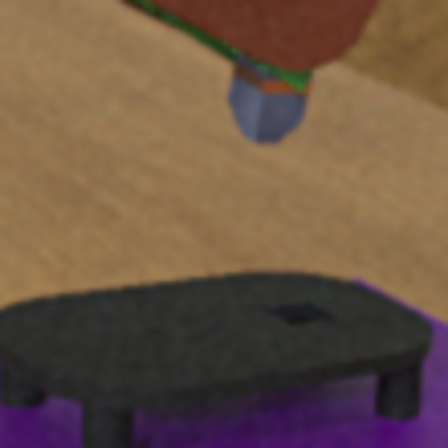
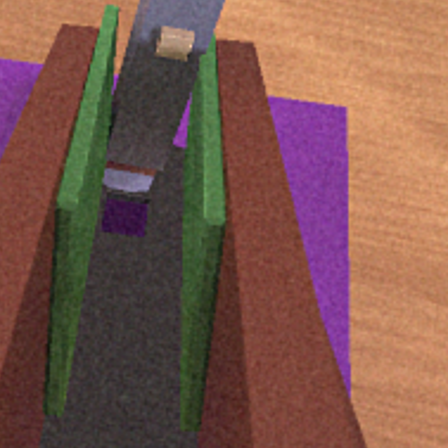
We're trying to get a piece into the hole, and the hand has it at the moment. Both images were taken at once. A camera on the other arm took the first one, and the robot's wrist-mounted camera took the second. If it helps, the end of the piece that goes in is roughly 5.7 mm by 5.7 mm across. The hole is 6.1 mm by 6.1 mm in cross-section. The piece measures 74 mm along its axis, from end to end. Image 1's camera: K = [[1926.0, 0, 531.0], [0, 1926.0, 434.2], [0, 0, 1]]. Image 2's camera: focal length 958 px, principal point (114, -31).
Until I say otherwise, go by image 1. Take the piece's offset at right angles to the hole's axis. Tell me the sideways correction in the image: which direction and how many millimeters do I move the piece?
Right, 5 mm
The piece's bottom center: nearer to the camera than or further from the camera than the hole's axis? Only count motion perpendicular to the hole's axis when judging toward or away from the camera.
nearer
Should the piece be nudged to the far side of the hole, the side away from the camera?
Yes
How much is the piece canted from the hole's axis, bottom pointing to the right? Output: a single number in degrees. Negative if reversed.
-9
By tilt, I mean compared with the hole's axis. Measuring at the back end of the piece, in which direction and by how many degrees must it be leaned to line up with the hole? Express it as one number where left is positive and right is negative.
+9°
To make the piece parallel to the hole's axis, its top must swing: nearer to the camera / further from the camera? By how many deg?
4° further
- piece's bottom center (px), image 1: (259, 140)
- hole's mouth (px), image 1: (300, 312)
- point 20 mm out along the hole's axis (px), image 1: (310, 131)
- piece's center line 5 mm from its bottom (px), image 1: (268, 93)
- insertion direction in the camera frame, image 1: [-0.10, 0.93, 0.36]
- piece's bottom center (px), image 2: (121, 180)
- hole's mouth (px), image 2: (125, 213)
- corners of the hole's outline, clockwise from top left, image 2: (107, 191), (149, 197), (143, 237), (100, 230)
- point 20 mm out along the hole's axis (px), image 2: (130, 135)
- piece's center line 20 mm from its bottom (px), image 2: (155, 75)
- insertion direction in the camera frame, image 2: [-0.02, 0.67, 0.74]
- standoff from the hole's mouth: 19 mm
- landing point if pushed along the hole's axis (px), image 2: (117, 253)
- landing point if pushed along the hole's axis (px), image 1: (251, 318)
